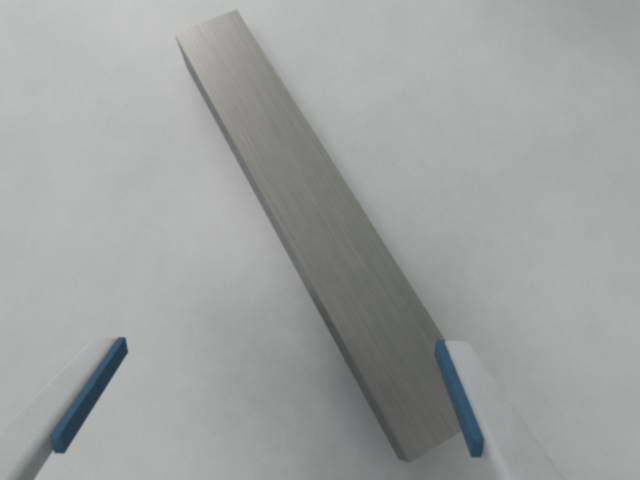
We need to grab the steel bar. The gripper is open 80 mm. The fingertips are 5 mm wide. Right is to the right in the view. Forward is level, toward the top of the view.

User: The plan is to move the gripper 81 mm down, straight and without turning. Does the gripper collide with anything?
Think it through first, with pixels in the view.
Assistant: Path of the gripper's tip: (281, 345) to (295, 380)
Height above the table: 95 mm to 14 mm
After 68 mm, a finger hits the steel bar at (399, 381).
Answer: Yes

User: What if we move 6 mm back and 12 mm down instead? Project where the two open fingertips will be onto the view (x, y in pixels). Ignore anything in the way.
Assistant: (140, 372) and (426, 374)

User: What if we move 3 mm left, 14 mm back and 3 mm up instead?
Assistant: (101, 401) and (429, 404)

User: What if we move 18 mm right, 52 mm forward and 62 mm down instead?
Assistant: (242, 247) and (431, 248)

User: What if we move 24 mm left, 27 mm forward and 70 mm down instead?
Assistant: (142, 310) and (334, 311)

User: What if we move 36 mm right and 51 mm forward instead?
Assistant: (272, 174) and (537, 177)

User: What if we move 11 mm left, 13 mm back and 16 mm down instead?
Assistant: (102, 399) and (386, 402)
